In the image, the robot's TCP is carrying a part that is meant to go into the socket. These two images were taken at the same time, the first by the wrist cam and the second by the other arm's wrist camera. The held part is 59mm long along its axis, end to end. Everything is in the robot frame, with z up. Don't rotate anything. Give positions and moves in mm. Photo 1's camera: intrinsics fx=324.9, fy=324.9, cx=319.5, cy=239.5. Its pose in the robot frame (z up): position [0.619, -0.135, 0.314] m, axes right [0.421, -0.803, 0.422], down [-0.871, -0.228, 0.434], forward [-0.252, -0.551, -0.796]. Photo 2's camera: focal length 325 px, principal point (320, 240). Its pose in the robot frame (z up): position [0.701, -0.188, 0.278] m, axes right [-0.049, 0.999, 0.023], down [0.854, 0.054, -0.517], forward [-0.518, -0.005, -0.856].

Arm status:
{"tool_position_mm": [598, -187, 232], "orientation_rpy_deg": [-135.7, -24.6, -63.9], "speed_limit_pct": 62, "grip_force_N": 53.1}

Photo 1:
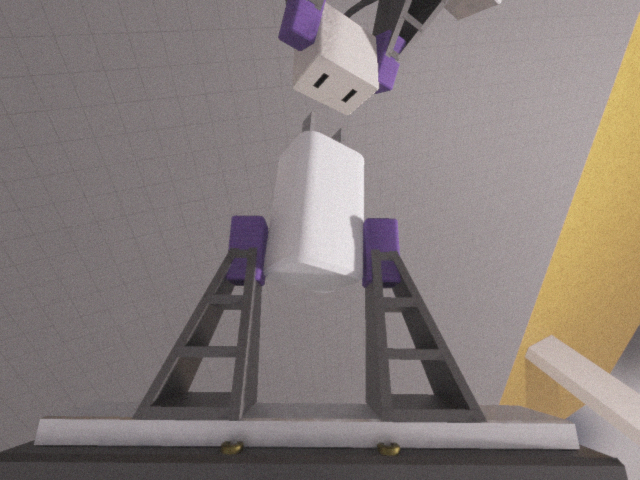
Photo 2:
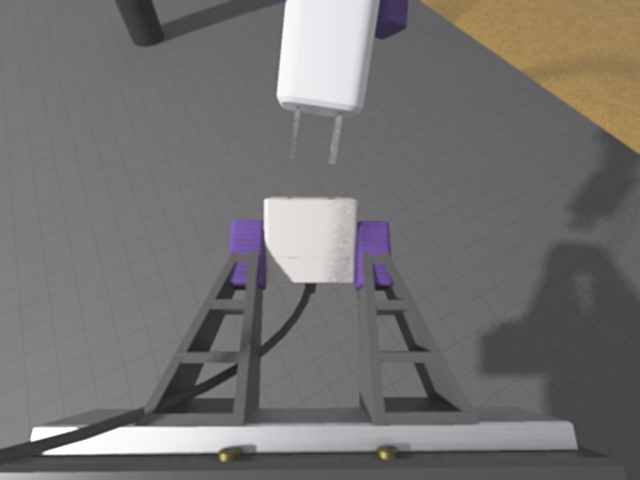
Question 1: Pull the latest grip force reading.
53.1 N
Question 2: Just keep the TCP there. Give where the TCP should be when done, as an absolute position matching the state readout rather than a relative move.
[598, -187, 232]
